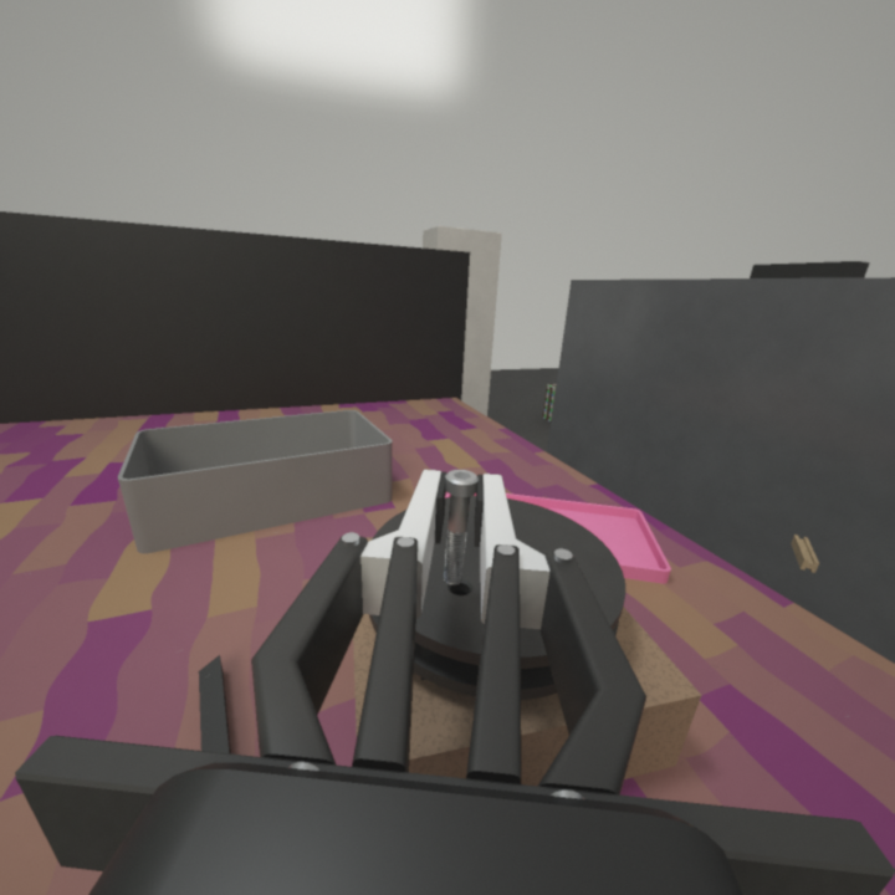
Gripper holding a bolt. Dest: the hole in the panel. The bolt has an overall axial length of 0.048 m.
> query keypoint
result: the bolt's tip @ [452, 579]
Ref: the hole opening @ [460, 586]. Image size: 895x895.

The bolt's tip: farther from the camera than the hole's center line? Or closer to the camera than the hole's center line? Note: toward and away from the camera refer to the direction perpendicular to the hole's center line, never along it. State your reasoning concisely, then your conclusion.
Leading end at [452, 579], hole at [460, 586]
Gap along the axis ≈ 9.4 mm
Pushed straight in, it lands at [451, 597]
Its miss has a component of 10.7 px closer to the camera
Scale that way ≈ 1.56 px/mm
Offset = 10.7 / 1.56 = 6.9 mm
=> Closer

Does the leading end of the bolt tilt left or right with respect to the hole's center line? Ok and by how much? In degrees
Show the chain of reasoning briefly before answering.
Leading end at [452, 579]
30 mm back along its center line: [458, 517]
If it were straight, that would be at [456, 516]
The difference has a component of 2.0 px right
At about 2.53 px/mm, that's 2.0 / 2.53 = 0.8 mm
Its top leans asin(0.8 / 30) = 2° that way, so its leading end points left
=> 2 deg left

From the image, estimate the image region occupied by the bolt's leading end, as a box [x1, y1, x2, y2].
[443, 573, 461, 585]

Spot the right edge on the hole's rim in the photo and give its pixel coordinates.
[470, 587]

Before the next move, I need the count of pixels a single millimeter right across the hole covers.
2.3

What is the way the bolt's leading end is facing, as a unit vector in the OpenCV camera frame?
[-0.07, 0.93, 0.36]

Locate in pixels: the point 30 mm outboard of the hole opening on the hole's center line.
[464, 528]
